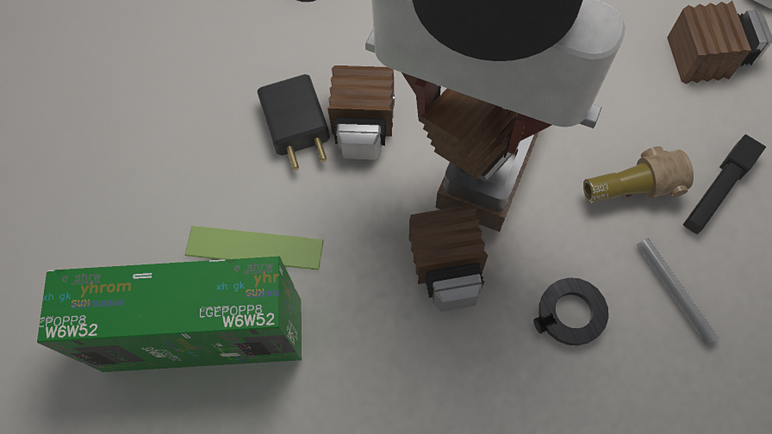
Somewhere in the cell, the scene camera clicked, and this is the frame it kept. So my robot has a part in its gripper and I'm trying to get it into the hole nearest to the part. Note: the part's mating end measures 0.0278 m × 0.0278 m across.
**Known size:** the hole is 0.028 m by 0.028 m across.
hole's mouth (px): (489, 159)
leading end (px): (486, 159)
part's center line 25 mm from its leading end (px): (477, 135)
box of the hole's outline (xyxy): [459, 132, 519, 187]
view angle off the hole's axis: 28 degrees
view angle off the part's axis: 36 degrees
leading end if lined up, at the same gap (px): (490, 155)
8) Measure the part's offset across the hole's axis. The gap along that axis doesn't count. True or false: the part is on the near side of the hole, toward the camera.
True
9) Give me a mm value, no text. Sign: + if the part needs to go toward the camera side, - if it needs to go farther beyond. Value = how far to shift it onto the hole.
-3
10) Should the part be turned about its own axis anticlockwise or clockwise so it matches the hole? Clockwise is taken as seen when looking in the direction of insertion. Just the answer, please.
anticlockwise
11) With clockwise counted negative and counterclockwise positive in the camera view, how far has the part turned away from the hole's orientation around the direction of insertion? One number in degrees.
-21°
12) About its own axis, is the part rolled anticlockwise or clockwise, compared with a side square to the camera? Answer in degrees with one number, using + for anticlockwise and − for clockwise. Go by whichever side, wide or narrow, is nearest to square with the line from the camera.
32
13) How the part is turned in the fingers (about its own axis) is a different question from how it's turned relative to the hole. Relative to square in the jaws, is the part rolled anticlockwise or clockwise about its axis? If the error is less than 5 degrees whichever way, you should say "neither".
clockwise
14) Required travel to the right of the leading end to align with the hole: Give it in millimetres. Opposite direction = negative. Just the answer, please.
2
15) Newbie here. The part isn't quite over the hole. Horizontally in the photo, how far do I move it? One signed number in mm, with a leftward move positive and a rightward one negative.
-2 mm
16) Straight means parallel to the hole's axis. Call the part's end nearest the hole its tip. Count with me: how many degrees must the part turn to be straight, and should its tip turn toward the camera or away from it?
3 degrees, away from the camera.
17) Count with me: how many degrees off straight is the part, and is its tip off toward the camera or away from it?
3 degrees, toward the camera.
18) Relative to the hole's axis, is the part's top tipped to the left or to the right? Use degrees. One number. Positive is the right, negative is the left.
-19
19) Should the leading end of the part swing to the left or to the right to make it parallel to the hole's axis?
left
